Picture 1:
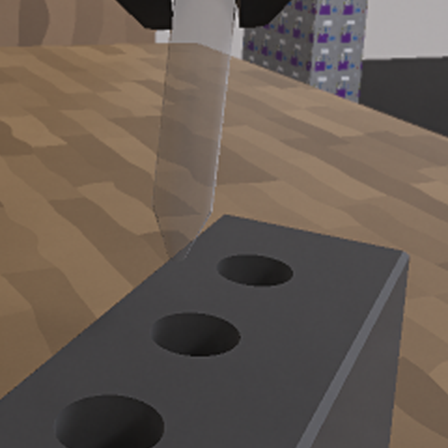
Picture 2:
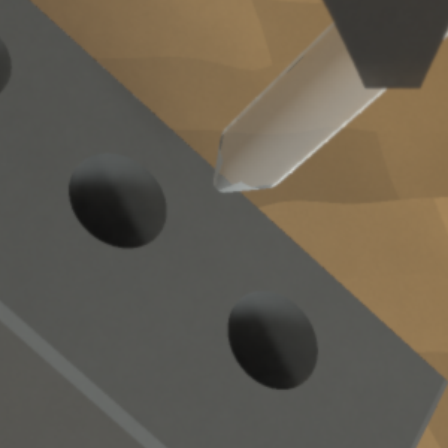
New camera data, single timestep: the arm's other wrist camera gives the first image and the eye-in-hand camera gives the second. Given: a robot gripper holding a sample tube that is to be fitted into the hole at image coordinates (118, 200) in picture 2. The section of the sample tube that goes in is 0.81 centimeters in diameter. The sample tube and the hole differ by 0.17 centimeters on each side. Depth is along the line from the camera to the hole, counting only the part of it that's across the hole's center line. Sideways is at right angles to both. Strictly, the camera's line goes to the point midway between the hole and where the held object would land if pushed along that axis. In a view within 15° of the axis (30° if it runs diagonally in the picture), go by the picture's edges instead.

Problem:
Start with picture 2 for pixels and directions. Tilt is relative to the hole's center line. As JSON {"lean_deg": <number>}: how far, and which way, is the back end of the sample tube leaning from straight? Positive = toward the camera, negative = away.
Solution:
{"lean_deg": 3}
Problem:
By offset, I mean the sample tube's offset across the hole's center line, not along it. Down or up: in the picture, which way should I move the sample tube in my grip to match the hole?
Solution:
up
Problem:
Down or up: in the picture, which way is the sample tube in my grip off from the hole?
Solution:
down
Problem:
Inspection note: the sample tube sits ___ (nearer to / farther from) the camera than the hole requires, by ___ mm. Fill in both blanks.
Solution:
Farther from, 6.5 mm
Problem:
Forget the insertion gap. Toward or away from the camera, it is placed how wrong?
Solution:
Too far away from the camera
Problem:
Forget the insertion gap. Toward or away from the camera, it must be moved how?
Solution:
Toward the camera
